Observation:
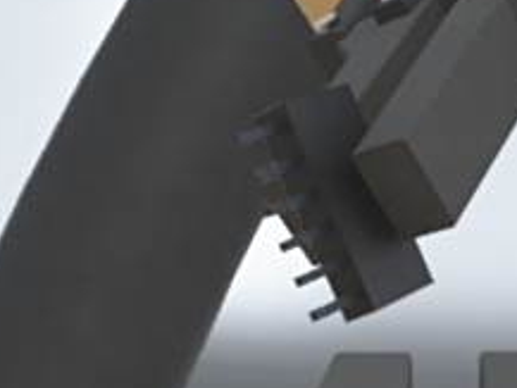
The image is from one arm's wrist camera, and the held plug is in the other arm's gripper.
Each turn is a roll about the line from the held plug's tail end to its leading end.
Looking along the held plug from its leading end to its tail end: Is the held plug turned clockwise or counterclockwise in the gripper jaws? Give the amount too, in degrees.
Counterclockwise, 6 deg
